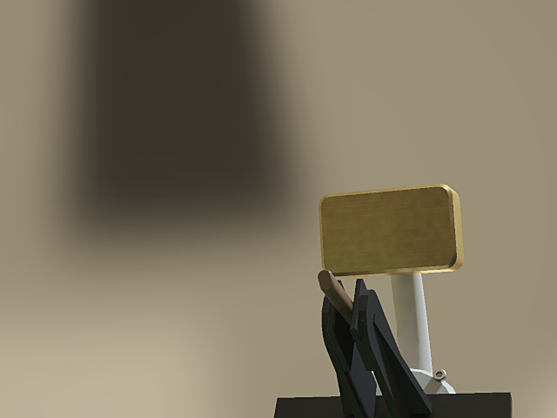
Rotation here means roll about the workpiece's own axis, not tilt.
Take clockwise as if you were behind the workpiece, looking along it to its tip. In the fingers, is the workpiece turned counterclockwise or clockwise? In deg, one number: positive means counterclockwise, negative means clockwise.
-17
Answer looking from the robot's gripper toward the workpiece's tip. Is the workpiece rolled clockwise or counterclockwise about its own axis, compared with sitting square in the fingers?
clockwise
